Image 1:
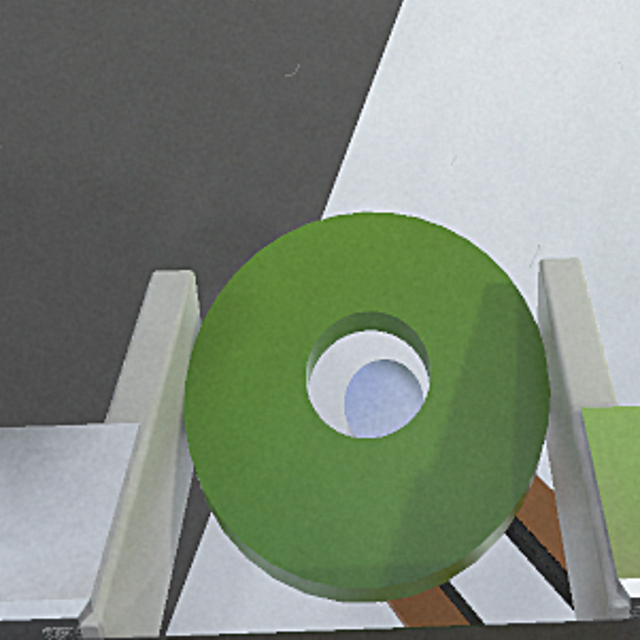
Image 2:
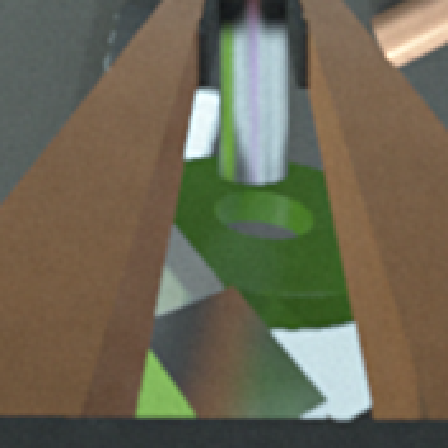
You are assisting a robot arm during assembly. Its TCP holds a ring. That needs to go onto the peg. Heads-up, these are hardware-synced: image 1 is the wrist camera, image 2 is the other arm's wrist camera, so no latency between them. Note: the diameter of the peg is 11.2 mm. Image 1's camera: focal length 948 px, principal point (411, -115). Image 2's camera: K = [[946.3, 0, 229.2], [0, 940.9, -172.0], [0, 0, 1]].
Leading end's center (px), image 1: (369, 390)
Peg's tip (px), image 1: (383, 402)
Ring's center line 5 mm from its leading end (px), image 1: (368, 372)
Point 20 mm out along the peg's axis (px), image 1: (381, 354)
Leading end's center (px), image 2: (263, 213)
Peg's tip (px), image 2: (253, 172)
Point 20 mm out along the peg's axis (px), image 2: (254, 297)
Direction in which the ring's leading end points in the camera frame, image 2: [0.11, -0.99, -0.05]
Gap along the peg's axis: 7.0 mm
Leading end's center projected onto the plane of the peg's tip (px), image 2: (263, 170)
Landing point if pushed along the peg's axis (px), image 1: (370, 405)
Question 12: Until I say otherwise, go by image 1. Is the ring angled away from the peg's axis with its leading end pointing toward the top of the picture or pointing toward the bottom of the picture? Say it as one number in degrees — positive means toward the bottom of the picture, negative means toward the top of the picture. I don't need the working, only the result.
9
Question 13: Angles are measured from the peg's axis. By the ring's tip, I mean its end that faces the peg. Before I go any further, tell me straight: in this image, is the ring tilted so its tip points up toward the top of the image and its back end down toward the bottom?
No
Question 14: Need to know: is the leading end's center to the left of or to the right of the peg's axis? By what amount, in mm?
1.9 mm left
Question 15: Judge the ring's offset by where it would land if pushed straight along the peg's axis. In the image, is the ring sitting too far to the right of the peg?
No
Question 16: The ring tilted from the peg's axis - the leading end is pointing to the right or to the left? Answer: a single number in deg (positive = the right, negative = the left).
-1
